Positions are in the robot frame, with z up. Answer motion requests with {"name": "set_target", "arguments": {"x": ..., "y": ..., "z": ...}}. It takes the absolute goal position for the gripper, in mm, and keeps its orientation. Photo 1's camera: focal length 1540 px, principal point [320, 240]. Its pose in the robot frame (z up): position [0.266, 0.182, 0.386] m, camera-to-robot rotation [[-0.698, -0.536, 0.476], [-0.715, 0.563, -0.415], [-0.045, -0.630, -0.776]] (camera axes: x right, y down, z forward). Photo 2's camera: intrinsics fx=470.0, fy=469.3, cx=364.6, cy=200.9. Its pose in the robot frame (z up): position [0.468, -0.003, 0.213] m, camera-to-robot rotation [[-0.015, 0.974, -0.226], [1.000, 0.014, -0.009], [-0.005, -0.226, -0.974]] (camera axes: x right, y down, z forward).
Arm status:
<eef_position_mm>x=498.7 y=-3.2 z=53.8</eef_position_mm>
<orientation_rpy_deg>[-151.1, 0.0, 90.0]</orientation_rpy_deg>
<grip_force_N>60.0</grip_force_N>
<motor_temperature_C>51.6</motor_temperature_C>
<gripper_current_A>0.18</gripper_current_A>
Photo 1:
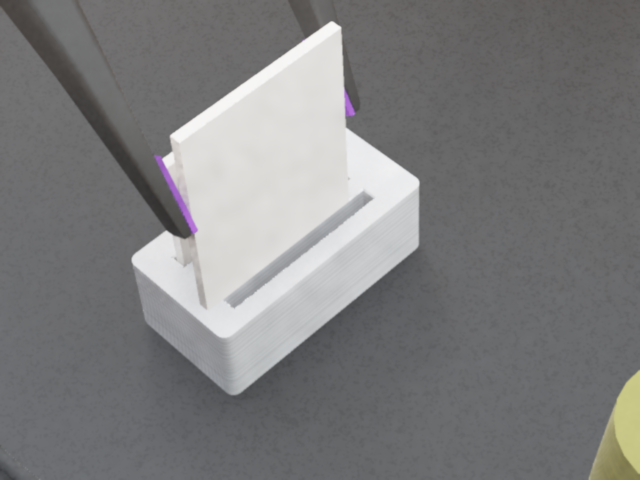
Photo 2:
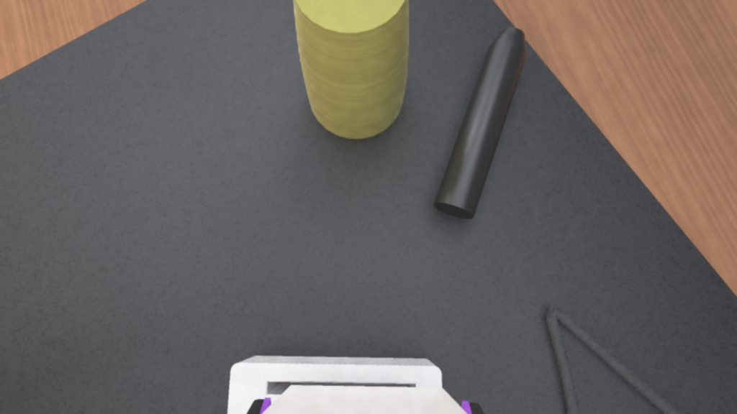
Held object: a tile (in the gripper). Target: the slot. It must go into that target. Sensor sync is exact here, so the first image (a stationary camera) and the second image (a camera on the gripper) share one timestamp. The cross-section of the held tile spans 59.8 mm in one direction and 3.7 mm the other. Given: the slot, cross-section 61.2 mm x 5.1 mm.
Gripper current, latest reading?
0.18 A
